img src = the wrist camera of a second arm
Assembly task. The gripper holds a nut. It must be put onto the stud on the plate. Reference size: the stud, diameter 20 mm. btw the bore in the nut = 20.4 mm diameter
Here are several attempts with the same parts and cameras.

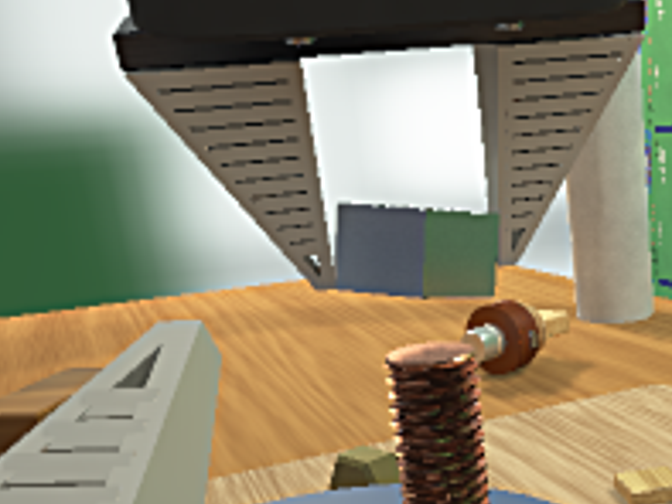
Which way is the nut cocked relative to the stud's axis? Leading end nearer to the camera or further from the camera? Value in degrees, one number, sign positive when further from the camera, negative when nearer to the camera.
-4

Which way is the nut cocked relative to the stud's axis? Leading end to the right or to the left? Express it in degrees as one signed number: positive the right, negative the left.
-8

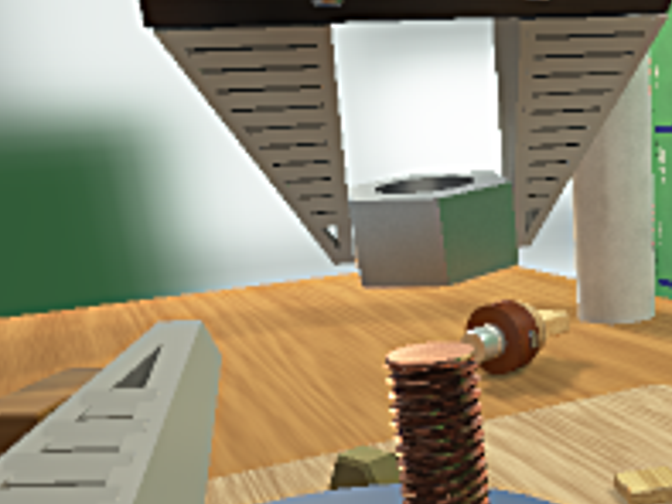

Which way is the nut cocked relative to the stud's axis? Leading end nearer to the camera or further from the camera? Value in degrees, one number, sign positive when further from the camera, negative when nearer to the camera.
6

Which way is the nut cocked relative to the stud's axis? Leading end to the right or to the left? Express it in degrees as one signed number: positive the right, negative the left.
2

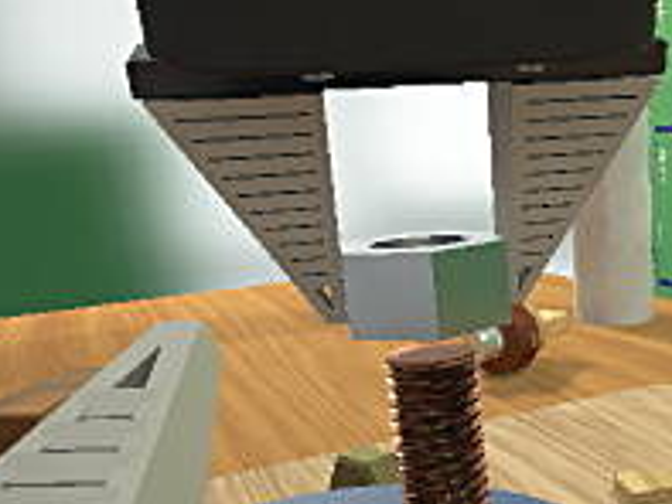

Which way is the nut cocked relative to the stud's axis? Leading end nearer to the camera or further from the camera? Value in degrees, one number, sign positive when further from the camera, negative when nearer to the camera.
0

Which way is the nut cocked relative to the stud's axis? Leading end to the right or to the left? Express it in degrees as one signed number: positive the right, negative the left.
0

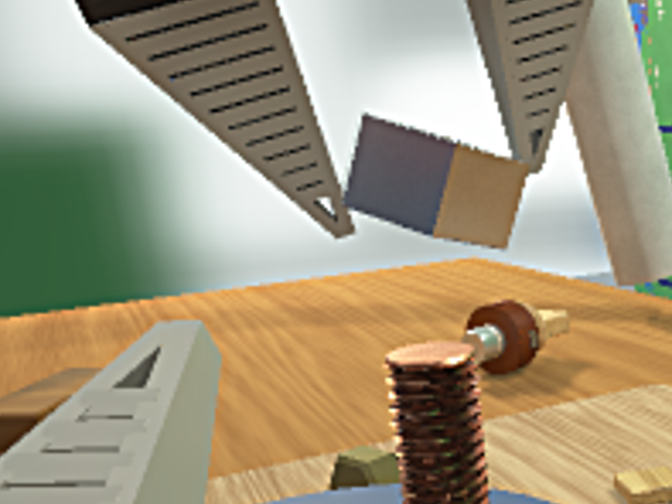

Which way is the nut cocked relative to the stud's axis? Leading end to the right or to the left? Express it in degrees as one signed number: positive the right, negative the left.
-20

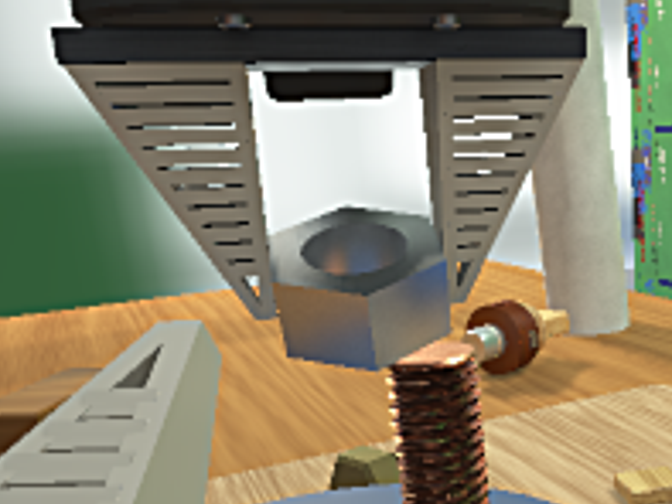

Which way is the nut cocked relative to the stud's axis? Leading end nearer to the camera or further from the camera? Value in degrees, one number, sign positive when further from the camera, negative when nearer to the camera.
22

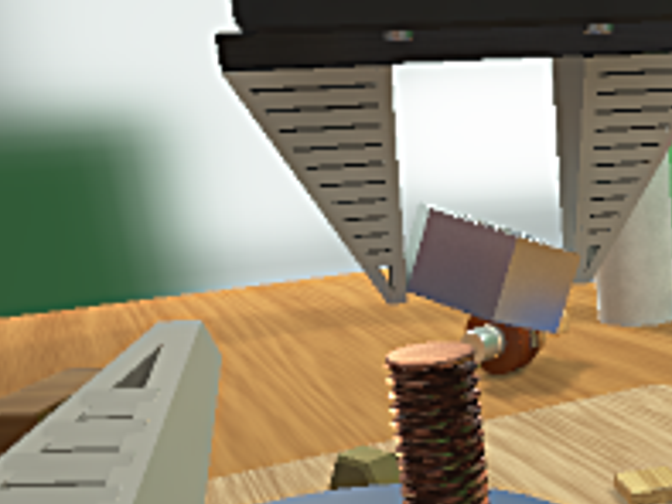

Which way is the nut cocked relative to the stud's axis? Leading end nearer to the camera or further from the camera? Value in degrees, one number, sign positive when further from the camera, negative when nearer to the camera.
-3

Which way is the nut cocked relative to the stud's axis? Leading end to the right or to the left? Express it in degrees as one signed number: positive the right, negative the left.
-21

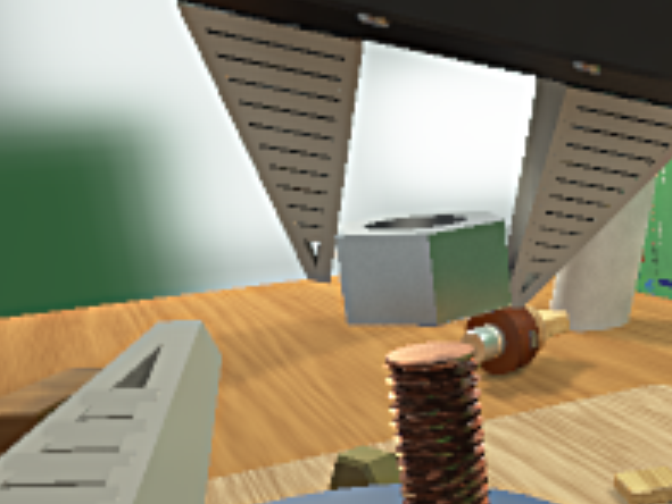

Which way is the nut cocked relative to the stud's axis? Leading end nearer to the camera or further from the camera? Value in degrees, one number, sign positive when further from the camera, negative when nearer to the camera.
2

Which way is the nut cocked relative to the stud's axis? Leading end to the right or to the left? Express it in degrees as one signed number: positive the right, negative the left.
0

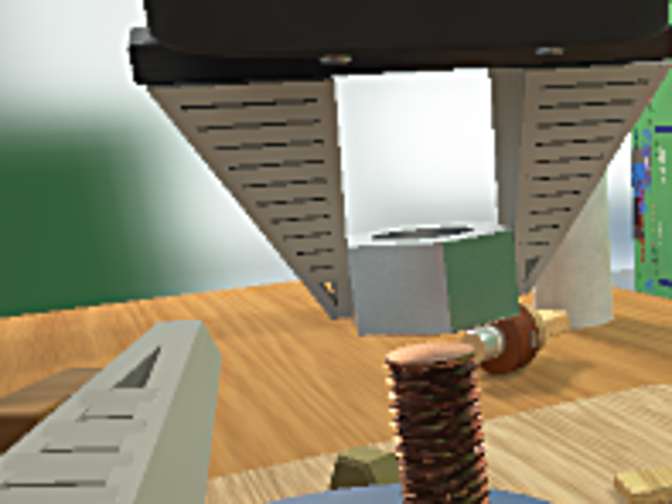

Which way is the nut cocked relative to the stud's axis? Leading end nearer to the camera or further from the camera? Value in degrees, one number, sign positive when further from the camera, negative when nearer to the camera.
0

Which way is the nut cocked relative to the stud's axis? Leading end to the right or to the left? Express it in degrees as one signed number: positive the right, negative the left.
0
